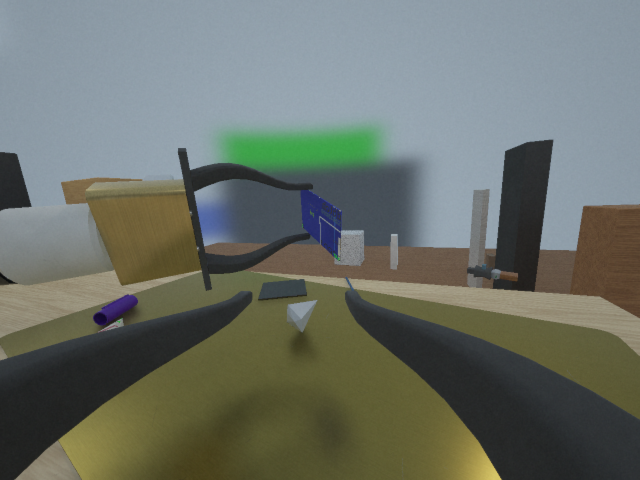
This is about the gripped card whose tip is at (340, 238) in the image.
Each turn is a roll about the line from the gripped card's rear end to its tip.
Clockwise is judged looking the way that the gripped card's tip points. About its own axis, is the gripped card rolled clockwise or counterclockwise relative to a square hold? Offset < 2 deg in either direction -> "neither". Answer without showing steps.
clockwise
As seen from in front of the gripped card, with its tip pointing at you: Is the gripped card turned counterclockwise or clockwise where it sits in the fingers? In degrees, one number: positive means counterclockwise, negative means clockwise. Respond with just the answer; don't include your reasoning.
6
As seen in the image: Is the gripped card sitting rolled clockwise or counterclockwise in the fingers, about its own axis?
counterclockwise
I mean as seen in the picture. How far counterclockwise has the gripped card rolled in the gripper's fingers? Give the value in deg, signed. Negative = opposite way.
6
